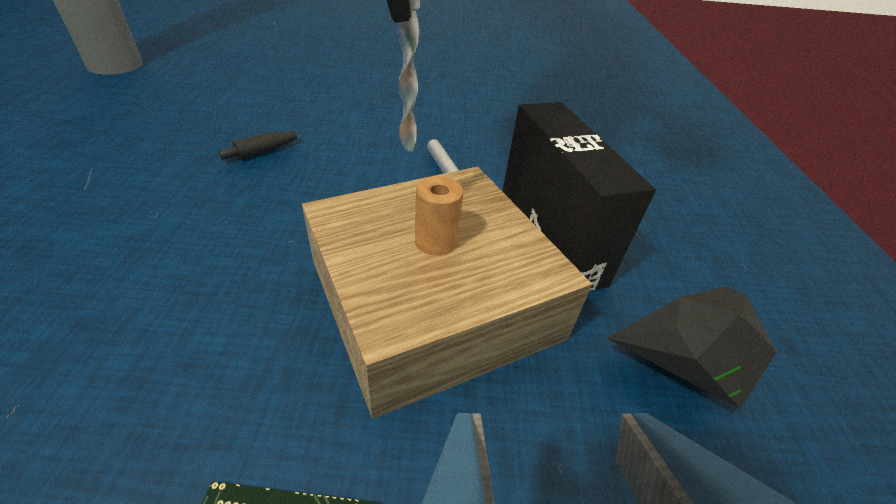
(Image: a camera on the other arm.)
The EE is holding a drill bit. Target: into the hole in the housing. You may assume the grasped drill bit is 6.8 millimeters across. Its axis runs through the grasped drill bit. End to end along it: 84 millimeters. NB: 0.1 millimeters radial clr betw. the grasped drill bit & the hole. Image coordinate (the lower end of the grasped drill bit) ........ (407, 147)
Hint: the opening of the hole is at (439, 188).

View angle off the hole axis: 55.9°
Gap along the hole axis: 8.4 mm
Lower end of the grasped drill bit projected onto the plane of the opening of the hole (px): (407, 166)
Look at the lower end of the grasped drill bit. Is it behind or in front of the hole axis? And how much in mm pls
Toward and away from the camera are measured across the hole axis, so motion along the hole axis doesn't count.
14.3 mm behind
